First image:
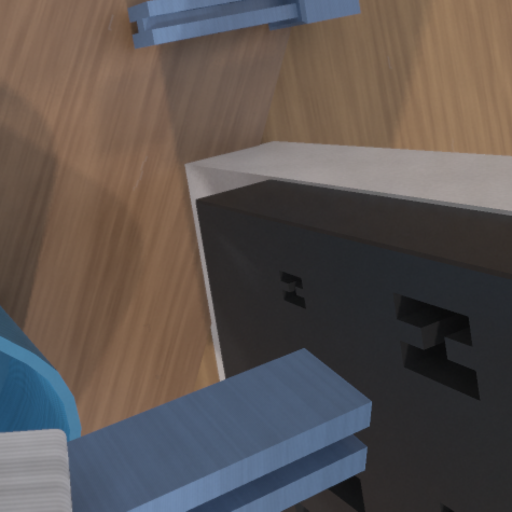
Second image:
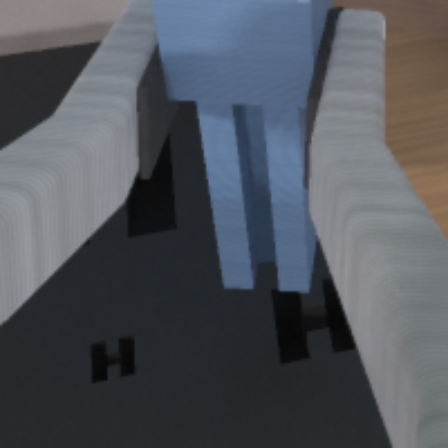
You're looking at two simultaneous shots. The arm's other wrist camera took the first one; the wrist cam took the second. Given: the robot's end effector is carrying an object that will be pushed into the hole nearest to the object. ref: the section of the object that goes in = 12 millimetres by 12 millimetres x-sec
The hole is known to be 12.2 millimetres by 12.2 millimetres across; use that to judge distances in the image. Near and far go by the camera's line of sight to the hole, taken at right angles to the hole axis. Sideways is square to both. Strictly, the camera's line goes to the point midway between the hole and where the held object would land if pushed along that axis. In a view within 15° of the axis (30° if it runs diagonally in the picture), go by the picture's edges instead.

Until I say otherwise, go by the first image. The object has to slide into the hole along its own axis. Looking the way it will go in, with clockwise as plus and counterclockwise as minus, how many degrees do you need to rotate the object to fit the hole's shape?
-16°

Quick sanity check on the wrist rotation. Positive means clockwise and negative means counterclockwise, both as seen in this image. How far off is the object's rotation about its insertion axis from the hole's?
16°

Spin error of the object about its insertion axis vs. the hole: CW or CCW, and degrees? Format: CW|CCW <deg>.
CW 16

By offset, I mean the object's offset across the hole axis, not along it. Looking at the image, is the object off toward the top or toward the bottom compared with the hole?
It's off toward the bottom of the image.

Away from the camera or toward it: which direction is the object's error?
Away from the camera.

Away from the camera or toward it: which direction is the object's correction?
Toward the camera.
